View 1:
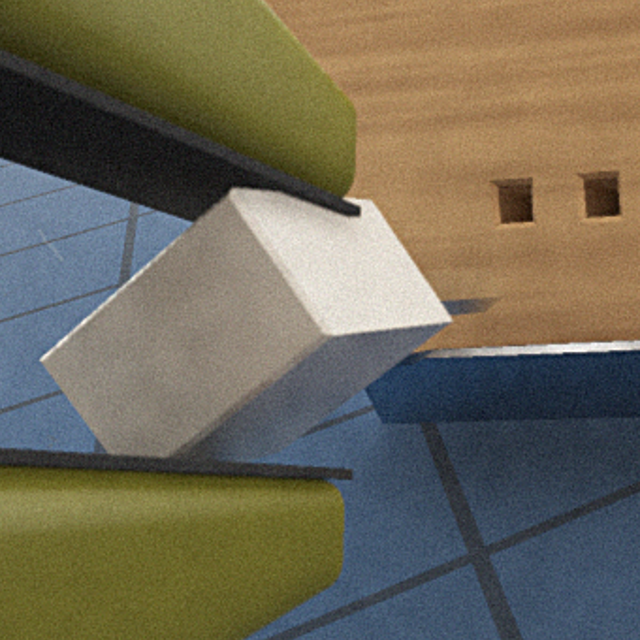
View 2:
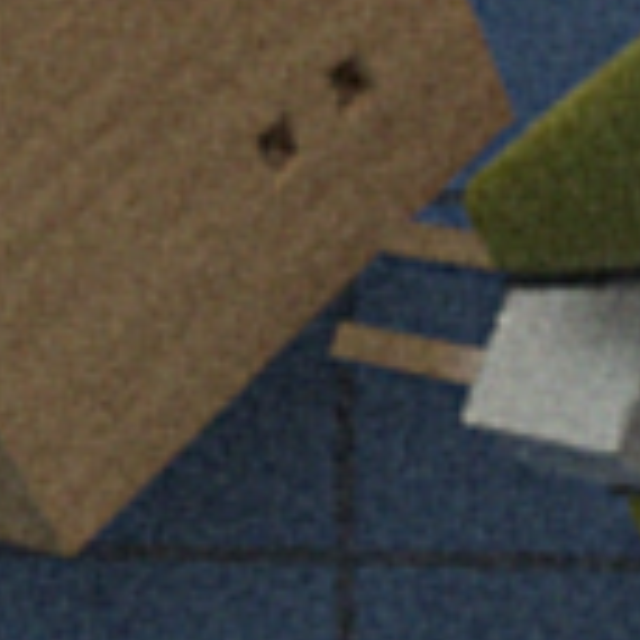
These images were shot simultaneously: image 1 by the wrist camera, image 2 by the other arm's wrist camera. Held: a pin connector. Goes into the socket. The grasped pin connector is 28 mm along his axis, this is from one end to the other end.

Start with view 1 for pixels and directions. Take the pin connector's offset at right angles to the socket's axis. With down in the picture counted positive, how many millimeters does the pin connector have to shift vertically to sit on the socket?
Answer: -10.7 mm
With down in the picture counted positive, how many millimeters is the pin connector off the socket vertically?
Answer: 10.7 mm
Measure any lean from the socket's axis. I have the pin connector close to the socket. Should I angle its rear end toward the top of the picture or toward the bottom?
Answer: Top
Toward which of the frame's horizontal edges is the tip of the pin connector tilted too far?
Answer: Toward the top edge
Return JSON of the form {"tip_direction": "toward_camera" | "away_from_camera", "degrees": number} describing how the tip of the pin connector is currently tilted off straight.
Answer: {"tip_direction": "away_from_camera", "degrees": 2}
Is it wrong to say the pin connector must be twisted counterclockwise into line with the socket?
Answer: Yes
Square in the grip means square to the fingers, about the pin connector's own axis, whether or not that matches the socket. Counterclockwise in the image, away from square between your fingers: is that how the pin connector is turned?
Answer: Yes
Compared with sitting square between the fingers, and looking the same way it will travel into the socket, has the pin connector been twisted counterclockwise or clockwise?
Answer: counterclockwise
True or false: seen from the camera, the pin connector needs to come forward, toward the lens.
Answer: True
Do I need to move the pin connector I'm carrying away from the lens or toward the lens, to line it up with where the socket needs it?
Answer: I need to move it toward the lens.
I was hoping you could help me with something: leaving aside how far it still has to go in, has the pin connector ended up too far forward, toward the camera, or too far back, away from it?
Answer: back
